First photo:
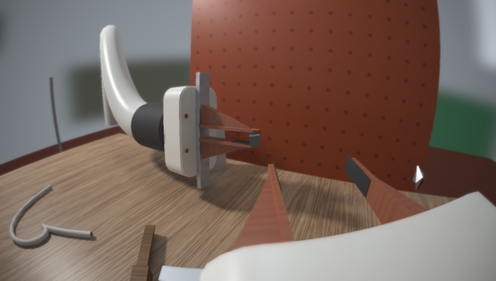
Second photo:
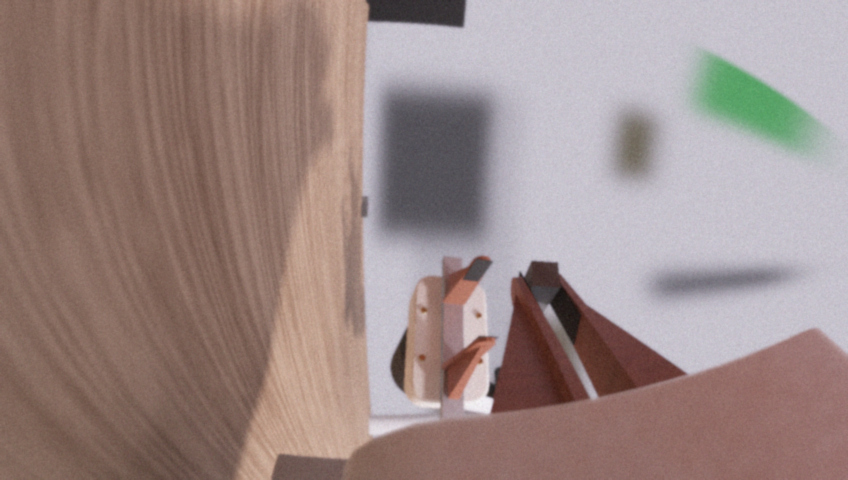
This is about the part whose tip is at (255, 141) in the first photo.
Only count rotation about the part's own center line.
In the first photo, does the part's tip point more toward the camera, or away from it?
toward
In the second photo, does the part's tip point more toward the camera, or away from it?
away
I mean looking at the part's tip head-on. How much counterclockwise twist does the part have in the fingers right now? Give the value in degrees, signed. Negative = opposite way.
9
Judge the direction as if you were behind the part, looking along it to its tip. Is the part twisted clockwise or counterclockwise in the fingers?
clockwise
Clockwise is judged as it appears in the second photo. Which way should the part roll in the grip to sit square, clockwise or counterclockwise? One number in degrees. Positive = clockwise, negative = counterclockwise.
-9
